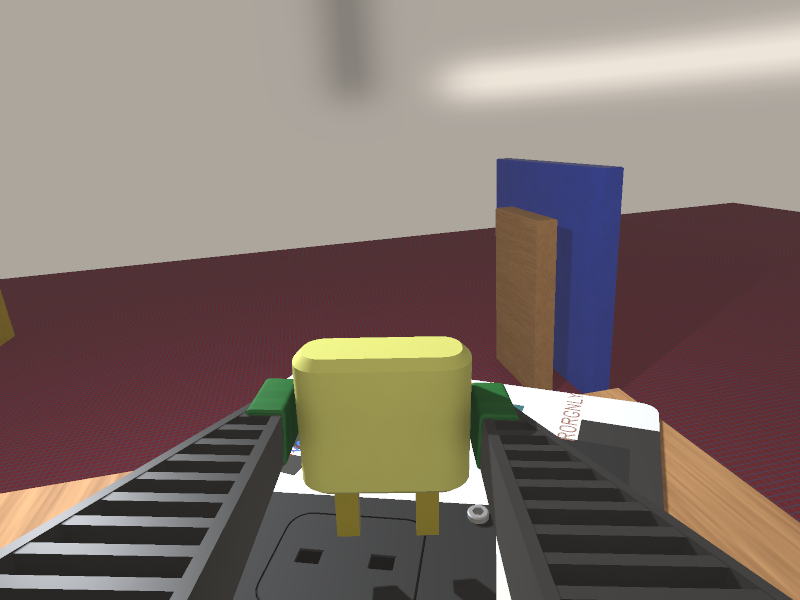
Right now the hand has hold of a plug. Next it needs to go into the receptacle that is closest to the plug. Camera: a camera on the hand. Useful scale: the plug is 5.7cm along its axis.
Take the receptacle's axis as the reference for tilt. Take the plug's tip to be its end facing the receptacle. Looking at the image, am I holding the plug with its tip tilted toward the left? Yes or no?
Yes

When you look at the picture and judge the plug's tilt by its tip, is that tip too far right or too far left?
The tip is too far left.

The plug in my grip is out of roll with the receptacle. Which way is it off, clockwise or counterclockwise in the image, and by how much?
Counterclockwise, by 9.4°.

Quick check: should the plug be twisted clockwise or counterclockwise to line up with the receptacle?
clockwise

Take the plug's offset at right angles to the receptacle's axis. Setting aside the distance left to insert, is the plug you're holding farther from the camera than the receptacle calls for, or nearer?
Nearer

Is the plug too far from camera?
No

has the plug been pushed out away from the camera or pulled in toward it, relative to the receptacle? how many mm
pulled in toward the camera, 3 mm

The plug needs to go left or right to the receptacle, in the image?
Left

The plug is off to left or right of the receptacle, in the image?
Right
